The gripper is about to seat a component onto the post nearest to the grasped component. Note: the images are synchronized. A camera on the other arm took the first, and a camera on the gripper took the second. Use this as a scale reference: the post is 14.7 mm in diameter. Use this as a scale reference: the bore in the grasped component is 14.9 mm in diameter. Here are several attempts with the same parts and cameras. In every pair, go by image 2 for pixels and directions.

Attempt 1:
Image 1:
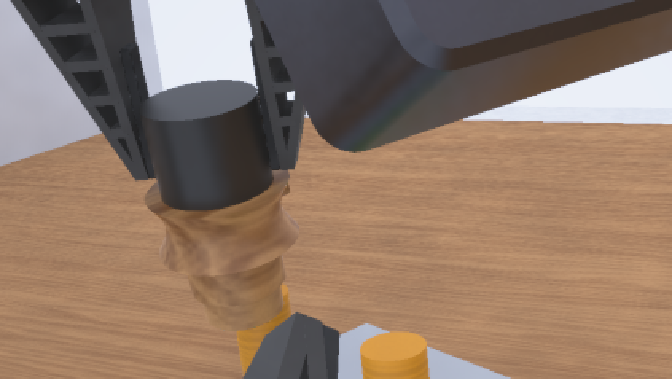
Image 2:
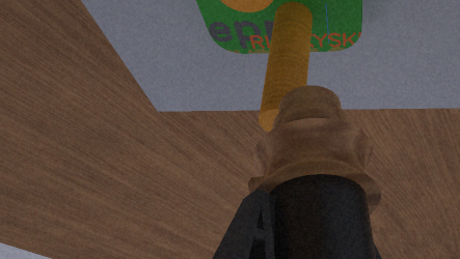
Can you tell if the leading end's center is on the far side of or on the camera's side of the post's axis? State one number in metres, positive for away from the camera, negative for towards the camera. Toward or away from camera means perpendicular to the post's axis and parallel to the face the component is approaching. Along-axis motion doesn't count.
-0.012
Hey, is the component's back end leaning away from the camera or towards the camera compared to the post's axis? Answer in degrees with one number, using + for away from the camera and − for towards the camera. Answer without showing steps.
-7
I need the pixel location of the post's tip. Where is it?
(280, 122)
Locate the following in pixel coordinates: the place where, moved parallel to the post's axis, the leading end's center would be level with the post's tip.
(310, 103)

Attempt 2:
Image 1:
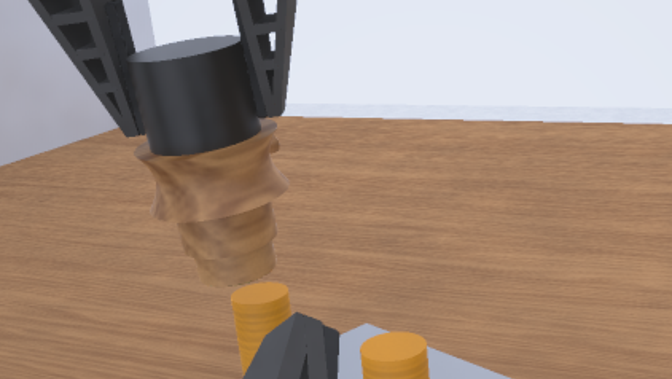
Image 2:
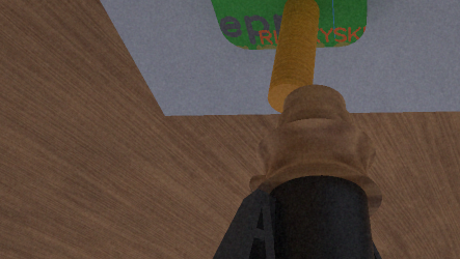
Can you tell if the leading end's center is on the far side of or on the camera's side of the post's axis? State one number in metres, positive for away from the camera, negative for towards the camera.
-0.010
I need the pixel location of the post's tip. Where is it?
(289, 100)
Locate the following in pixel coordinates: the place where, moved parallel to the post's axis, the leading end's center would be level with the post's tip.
(316, 80)

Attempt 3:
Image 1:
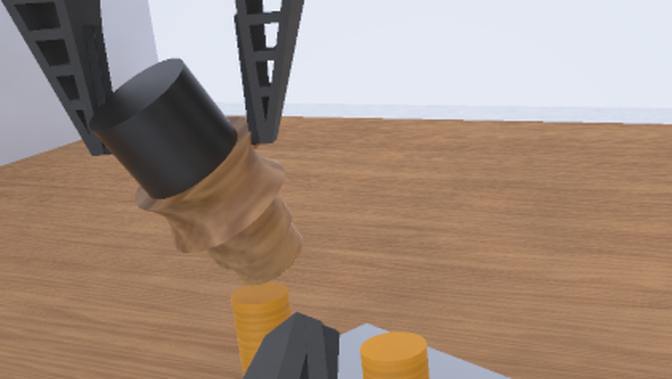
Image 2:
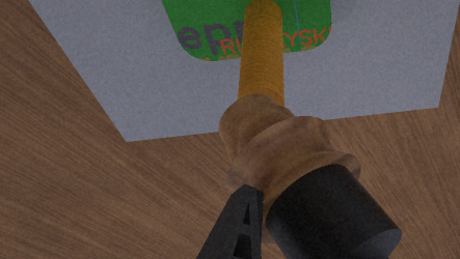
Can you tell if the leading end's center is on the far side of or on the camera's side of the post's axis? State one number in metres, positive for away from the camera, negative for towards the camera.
-0.003
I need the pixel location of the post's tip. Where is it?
(260, 105)
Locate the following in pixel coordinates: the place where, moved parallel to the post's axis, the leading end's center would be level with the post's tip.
(248, 97)
